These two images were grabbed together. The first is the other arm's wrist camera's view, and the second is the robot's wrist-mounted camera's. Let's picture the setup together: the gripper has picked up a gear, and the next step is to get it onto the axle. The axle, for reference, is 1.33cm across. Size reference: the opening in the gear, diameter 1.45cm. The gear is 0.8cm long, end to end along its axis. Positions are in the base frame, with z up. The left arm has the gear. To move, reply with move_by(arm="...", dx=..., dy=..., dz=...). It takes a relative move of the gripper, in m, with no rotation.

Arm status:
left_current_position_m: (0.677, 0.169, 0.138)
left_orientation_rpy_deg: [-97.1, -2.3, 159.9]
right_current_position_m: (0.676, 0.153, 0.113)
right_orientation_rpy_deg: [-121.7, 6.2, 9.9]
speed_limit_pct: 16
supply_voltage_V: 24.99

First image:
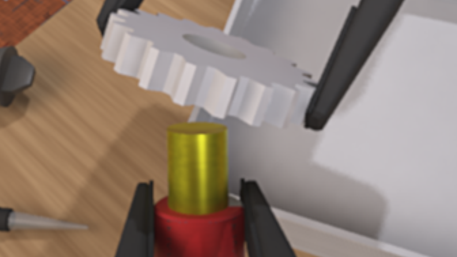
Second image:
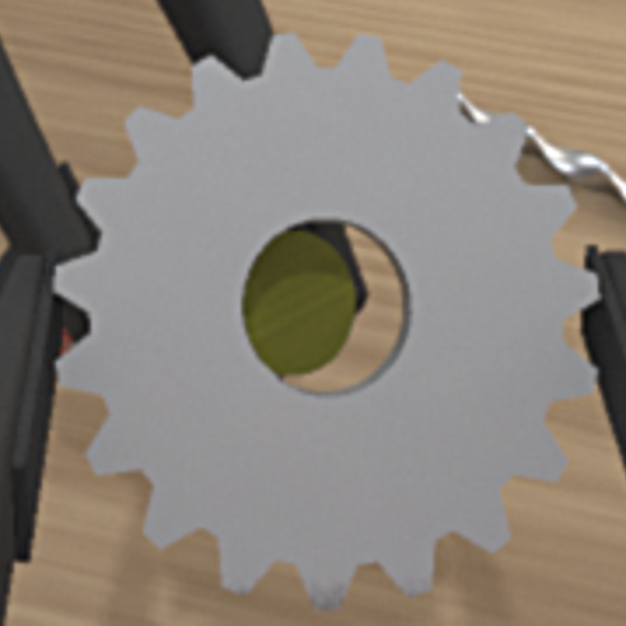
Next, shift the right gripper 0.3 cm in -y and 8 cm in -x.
move_by(arm="right", dx=-0.080, dy=-0.003, dz=0.000)
